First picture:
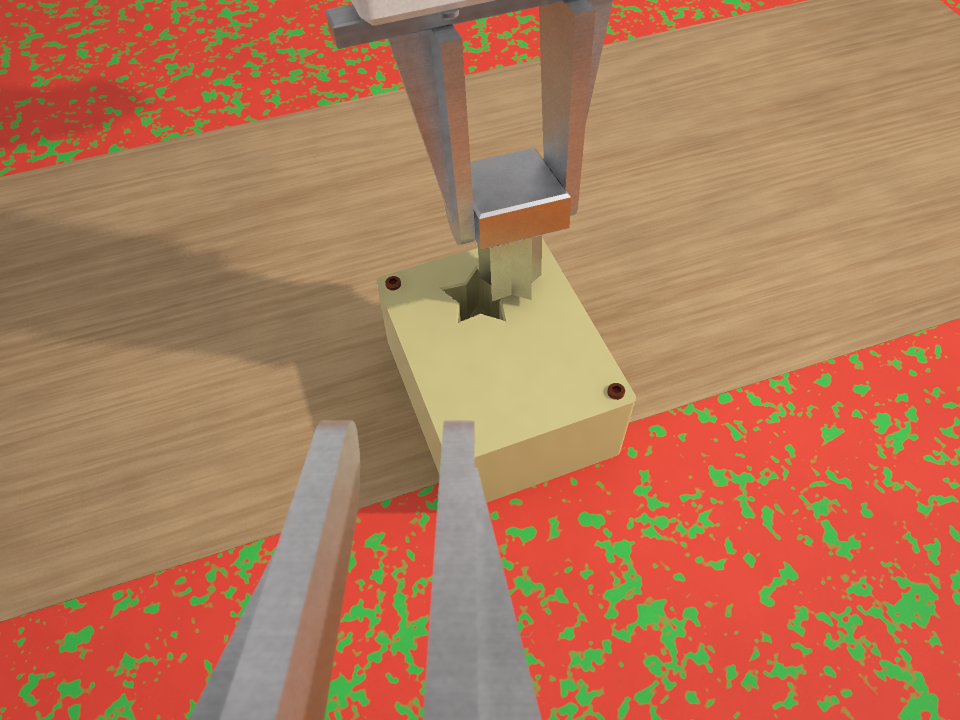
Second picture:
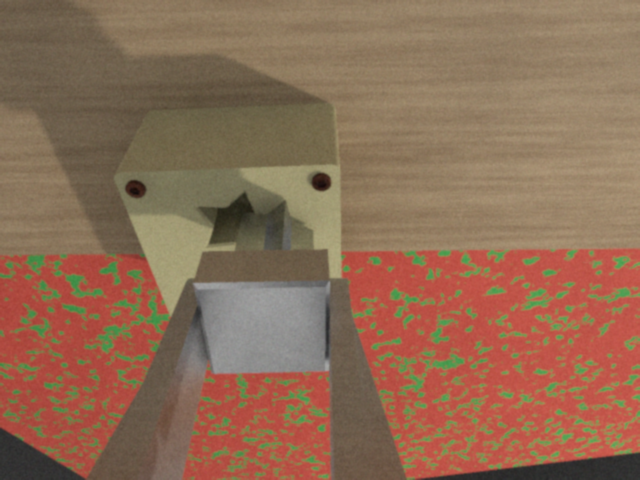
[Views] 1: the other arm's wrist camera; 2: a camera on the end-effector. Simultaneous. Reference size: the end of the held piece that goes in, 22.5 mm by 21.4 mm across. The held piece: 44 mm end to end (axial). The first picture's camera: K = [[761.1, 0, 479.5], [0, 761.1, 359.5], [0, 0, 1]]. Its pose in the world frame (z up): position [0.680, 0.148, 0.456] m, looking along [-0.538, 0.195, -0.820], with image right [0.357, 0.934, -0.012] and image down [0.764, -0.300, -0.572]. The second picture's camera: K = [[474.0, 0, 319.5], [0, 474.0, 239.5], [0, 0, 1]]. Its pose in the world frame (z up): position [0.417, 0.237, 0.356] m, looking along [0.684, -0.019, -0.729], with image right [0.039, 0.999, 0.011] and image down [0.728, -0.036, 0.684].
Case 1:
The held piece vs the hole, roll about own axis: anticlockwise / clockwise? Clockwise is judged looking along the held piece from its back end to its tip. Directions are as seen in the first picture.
clockwise
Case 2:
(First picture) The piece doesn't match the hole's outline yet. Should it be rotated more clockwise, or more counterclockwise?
It should be rotated more counterclockwise.
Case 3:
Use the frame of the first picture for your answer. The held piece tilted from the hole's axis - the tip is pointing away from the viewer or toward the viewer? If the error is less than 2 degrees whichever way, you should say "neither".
toward
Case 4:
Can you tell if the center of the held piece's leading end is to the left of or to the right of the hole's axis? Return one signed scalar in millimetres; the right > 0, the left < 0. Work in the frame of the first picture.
11.4
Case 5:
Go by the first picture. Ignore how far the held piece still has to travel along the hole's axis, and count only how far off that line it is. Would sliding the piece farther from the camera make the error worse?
Yes
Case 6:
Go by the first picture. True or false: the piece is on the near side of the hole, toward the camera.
False
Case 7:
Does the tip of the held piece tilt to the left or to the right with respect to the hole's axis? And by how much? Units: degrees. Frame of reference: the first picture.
2 degrees right
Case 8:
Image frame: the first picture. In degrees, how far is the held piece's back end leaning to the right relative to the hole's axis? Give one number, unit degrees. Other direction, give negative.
-2
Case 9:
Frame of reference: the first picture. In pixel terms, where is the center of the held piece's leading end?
(510, 282)
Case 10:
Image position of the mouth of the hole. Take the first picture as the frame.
(479, 295)
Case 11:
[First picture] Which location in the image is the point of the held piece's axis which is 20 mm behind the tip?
(509, 238)
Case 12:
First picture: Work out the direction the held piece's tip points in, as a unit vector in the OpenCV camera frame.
[0.04, 0.68, 0.73]
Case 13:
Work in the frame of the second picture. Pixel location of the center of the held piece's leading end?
(275, 230)
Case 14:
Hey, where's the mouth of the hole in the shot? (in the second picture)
(237, 226)
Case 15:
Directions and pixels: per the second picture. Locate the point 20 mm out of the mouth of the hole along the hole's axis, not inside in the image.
(229, 273)
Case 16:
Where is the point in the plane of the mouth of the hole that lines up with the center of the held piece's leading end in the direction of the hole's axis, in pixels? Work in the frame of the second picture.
(275, 225)
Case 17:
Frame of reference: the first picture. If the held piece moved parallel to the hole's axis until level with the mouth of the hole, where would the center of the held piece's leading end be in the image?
(510, 287)
